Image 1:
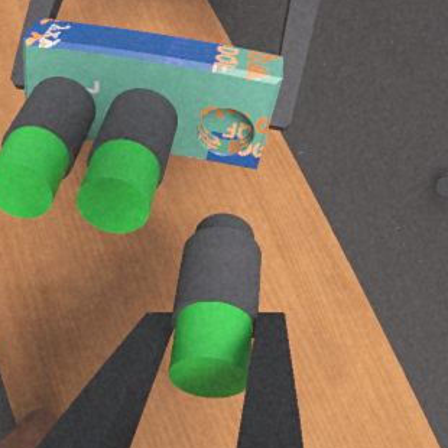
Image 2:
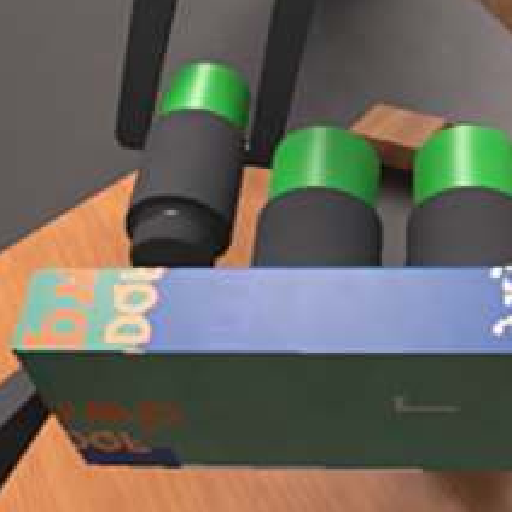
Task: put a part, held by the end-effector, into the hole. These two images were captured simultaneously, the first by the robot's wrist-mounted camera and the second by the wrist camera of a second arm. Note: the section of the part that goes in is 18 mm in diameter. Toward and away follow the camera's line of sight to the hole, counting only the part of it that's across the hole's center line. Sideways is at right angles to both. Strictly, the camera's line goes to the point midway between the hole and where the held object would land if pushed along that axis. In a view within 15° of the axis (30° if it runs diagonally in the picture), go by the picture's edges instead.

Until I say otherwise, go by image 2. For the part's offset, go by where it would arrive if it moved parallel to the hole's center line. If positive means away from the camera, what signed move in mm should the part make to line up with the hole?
-16.3 mm

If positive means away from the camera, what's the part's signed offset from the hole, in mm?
+16.3 mm

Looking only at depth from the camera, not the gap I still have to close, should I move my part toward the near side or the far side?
Toward the near side.
